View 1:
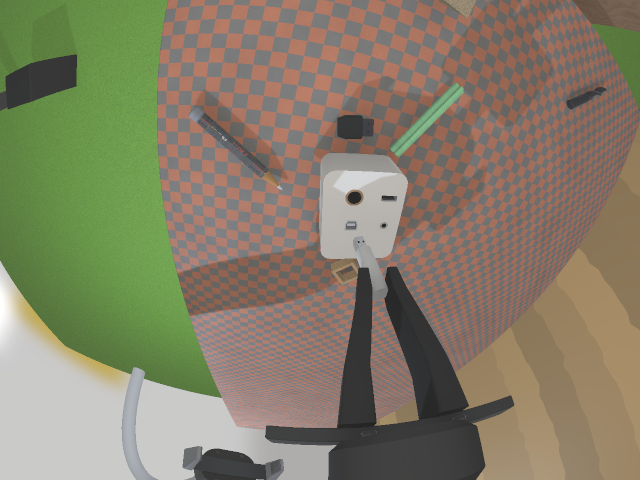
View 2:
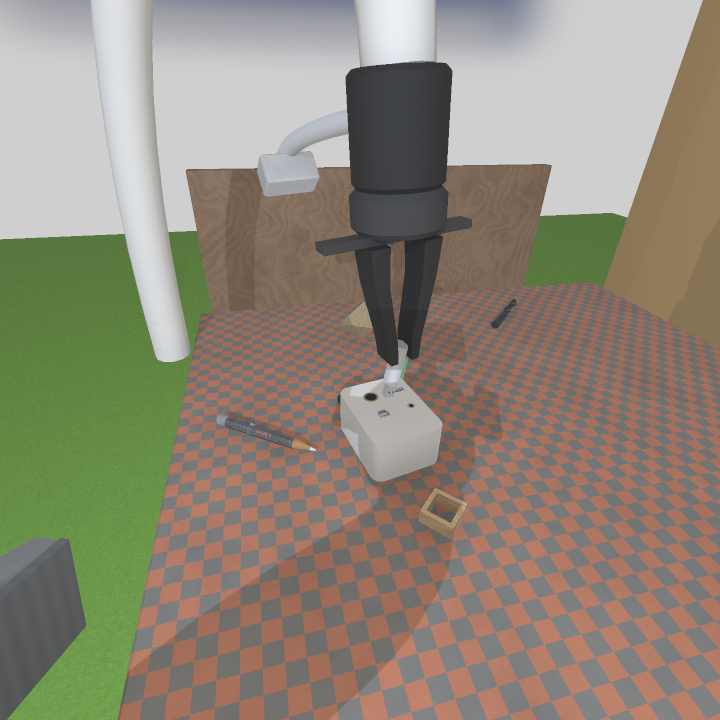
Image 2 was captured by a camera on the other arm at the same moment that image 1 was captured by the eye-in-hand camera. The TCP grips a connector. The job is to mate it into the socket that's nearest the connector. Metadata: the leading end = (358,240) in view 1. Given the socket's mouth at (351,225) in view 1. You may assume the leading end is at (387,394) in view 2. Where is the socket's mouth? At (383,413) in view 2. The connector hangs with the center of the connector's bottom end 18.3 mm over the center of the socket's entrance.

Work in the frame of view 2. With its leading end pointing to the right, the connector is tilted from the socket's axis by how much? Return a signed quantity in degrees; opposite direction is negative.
-9
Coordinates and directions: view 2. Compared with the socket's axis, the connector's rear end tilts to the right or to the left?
Right
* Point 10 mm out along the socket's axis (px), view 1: (353,233)
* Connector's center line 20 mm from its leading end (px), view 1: (366,260)
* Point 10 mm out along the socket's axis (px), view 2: (383,403)
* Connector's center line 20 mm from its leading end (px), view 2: (392,374)
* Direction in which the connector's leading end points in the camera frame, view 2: [-0.17, 0.83, 0.53]
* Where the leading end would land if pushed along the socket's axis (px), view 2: (386,412)
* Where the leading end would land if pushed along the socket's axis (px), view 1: (354,225)
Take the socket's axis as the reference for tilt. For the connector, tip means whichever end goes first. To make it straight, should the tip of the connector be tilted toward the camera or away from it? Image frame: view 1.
The tip should be tilted 7° away from the camera.
